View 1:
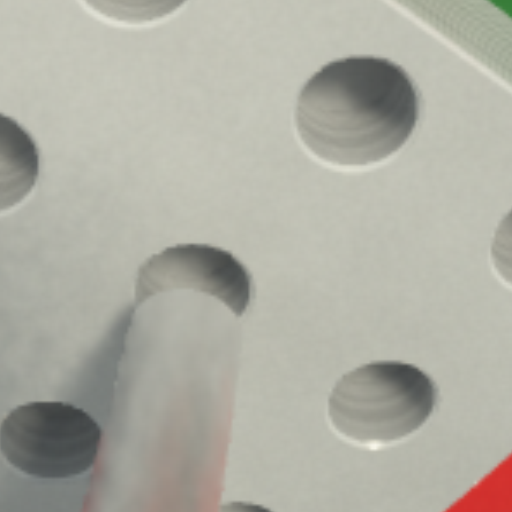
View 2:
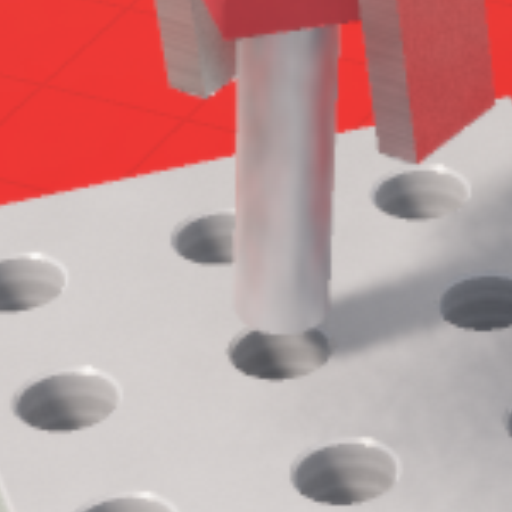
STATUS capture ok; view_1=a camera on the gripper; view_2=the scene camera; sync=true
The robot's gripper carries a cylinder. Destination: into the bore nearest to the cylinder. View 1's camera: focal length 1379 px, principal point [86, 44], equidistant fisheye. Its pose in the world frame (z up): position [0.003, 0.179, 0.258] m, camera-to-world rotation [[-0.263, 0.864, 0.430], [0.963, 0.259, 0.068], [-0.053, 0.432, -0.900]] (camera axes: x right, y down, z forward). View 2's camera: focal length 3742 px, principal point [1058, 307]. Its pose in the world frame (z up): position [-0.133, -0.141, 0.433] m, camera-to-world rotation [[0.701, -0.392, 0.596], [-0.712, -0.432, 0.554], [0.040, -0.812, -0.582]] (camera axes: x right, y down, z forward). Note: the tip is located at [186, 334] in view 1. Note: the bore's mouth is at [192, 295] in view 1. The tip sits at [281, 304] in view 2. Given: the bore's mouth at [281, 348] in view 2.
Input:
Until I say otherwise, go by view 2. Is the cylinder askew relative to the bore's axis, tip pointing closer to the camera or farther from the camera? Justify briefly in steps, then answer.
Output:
If it were straight, the cylinder would be seen about 55° from end-on
It's seen about 50° from end-on
Its tail end leans 55 - 50 = 5° closer to the camera, so its tip points farther from the camera
Answer: Farther
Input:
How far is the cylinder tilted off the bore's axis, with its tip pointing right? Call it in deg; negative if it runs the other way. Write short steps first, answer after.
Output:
Tip at [281, 304]
30 mm back along its center line: [286, 123]
If it were straight, that would be at [262, 114]
The difference has a component of 22.9 px right
At about 7.97 px/mm, that's 22.9 / 7.97 = 2.9 mm
Its tail end leans asin(2.9 / 30) = 6° that way, so its tip points left
Answer: -6
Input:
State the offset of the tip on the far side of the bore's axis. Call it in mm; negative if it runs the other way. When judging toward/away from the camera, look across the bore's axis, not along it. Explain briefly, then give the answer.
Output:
View 2: tip at [281, 304], bore at [281, 348]
View 1: tip at [186, 334], bore at [192, 295]
Let g be the gap along the axis, d the offset away from view 2's camera, and s the offset to the right in view 2
s ≈ 0.5 mm
In view 2 it looks 5.8 mm out along the axis: 0.81 g + 0.59 d = 5.8
In view 1 it looks -0.8 mm across the axis (right is positive): 0.63 d - 0.78 s = -0.8
Solving: g = 7.6 mm, d = -0.7 mm
Answer: -0.7
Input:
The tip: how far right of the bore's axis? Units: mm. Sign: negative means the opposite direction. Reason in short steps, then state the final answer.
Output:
Tip at [281, 304], bore at [281, 348]
Gap along the axis ≈ 7.5 mm
Pushed straight in, it lands at [285, 350]
Its miss has a component of 4.1 px right
Scale that way ≈ 7.62 px/mm
Offset = 4.1 / 7.62 = 0.5 mm
Answer: 0.5
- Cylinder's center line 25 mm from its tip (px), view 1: [154, 494]
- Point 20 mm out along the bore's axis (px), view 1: [194, 409]
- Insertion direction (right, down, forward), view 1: [0.05, -0.43, 0.90]
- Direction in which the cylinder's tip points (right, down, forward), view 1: [0.18, -0.43, 0.88]
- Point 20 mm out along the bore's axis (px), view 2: [269, 225]
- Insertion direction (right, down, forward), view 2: [-0.04, 0.81, 0.58]
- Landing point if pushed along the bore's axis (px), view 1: [185, 294]
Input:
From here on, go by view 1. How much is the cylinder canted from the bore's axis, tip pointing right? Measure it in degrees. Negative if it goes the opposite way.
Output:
7
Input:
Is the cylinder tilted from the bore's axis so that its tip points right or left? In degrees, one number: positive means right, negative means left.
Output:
7
